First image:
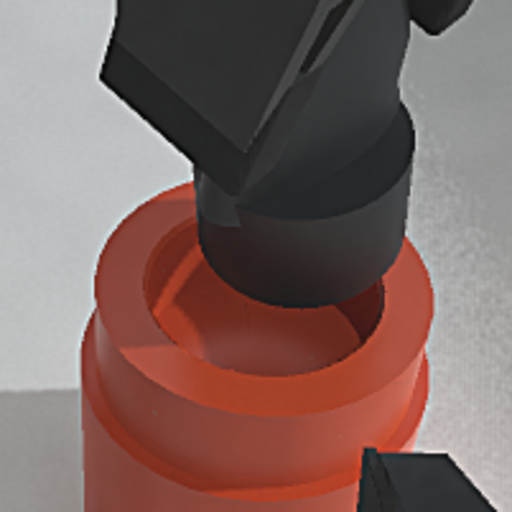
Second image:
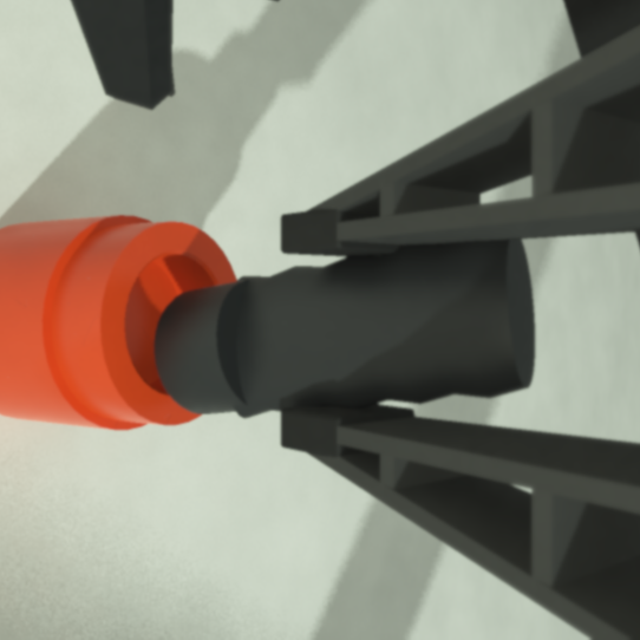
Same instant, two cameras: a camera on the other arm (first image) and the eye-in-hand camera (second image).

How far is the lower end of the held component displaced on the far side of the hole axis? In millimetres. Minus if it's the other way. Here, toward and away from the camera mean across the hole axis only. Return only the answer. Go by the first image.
4.6
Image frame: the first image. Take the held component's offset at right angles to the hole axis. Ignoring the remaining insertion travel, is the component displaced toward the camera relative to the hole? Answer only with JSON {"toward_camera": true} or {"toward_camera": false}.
{"toward_camera": false}
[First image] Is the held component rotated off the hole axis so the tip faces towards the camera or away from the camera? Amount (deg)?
6° away
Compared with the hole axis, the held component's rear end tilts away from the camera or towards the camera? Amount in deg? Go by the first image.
6° towards
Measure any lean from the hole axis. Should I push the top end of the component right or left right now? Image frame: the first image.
Right
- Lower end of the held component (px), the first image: (300, 232)
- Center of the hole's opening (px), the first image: (263, 285)
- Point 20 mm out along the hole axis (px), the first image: (280, 154)
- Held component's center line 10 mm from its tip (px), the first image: (301, 172)
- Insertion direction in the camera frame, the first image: [-0.02, 0.62, 0.78]
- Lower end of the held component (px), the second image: (195, 352)
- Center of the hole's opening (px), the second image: (179, 323)
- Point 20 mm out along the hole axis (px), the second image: (258, 324)
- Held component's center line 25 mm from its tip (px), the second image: (300, 338)
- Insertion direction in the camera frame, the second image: [-0.85, 0.00, 0.53]
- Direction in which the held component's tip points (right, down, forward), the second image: [-0.85, 0.13, 0.51]
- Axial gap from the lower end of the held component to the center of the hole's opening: 5.0 mm
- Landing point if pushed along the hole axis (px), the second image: (177, 351)
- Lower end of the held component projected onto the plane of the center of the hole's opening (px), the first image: (295, 262)
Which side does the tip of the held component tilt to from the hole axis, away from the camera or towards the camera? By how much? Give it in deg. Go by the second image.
1° towards
